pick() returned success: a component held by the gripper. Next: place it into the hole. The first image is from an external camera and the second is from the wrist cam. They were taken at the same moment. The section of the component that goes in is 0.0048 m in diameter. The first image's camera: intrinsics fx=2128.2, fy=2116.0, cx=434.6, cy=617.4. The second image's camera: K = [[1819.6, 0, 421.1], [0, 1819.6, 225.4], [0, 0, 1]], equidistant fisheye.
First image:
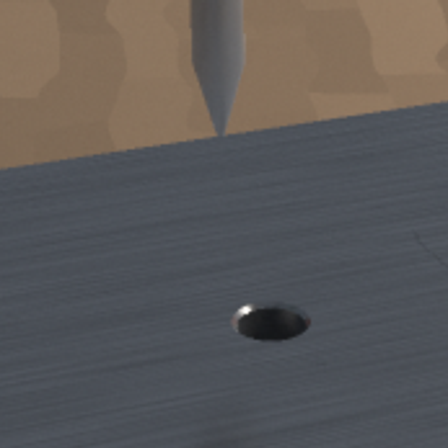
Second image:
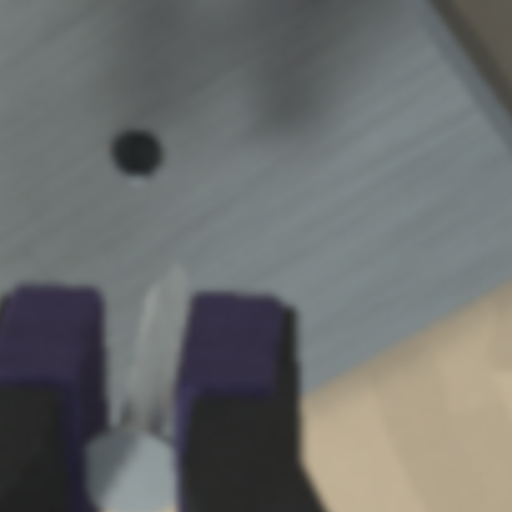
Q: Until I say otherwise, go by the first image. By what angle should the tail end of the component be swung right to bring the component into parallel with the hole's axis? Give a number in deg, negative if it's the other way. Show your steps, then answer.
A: Leading end at [220, 135]
10 mm back along its center line: [217, 34]
If it were straight, that would be at [217, 34]
The difference has a component of 0.2 px left
At about 11.01 px/mm, that's 0.2 / 11.01 = 0.0 mm
Its tail end leans asin(0.0 / 10) = 0° that way
=> 0
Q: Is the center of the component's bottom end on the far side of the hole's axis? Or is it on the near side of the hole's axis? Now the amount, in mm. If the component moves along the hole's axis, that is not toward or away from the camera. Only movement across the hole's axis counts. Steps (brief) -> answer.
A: The first image: leading end at [220, 135], hole at [271, 321]
The second image: leading end at [177, 267], hole at [137, 155]
Let g be the gap along the axis, d the offset away from the first image's camera, and s the offset to the right in the first image
s ≈ -4.4 mm
In the first image it looks 17.5 mm out along the axis: 0.87 g + 0.5 d + 0.01 s = 17.5
In the second image it looks 8.2 mm across the axis (right is positive): 0.54 d - 0.84 s = 8.2
Solving: g = 15.4 mm, d = 8.3 mm
=> 8.3 mm to the far side
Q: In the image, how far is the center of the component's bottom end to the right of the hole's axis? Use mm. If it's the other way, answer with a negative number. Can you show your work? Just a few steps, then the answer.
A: Leading end at [220, 135], hole at [271, 321]
Gap along the axis ≈ 15.4 mm
Pushed straight in, it lands at [224, 279]
Its miss has a component of 45.8 px left
Scale that way ≈ 10.33 px/mm
Offset = 45.8 / 10.33 = 4.4 mm
=> -4.4
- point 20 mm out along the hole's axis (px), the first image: [268, 127]
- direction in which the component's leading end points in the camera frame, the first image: [-0.04, 0.79, 0.62]
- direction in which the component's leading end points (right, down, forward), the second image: [-0.01, -0.47, 0.88]
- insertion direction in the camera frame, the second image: [-0.01, -0.48, 0.88]
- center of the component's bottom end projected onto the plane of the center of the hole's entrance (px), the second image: [191, 205]
